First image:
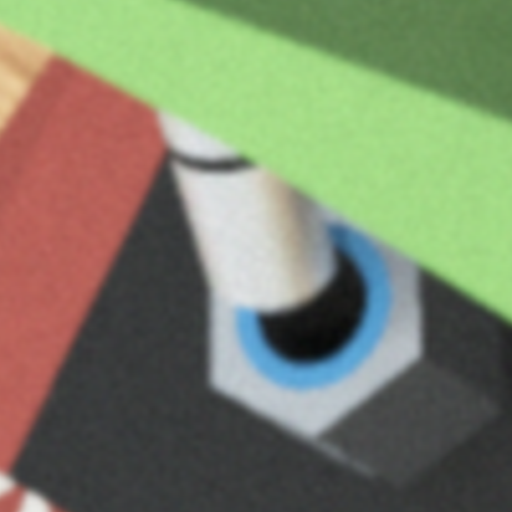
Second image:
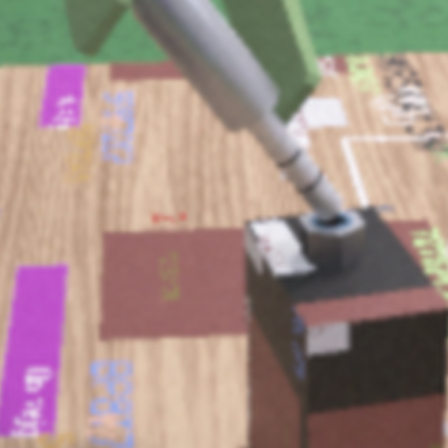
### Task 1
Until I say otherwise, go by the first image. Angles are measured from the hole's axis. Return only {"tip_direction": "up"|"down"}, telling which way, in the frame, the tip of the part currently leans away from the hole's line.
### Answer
{"tip_direction": "down"}
